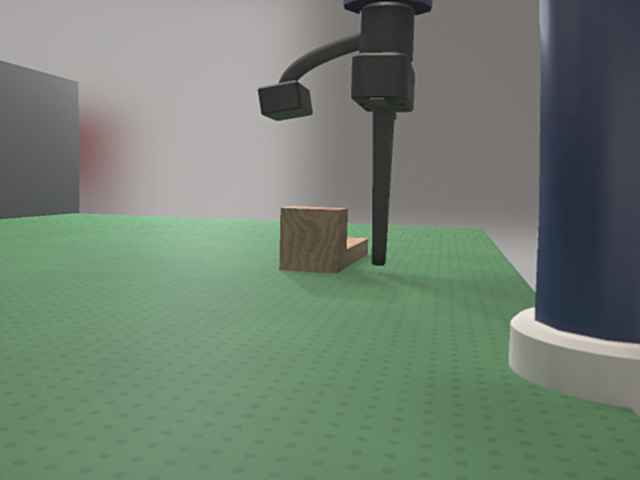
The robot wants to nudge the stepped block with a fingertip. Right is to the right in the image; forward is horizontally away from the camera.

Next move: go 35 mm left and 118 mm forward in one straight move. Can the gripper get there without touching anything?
No.
